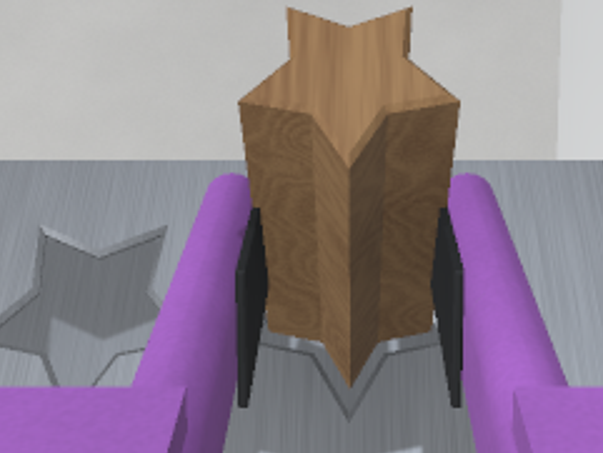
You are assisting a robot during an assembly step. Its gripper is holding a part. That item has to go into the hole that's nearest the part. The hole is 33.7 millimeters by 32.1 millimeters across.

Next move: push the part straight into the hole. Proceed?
Yes. It's lined up and straight, so push it straight in.

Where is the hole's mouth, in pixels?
(349, 306)

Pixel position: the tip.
(350, 309)

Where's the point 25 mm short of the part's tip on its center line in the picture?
(349, 231)

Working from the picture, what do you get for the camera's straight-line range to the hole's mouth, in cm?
17.8 cm

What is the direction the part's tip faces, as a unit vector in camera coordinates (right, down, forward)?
[0.00, 0.68, 0.73]

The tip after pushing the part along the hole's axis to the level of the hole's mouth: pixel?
(350, 309)
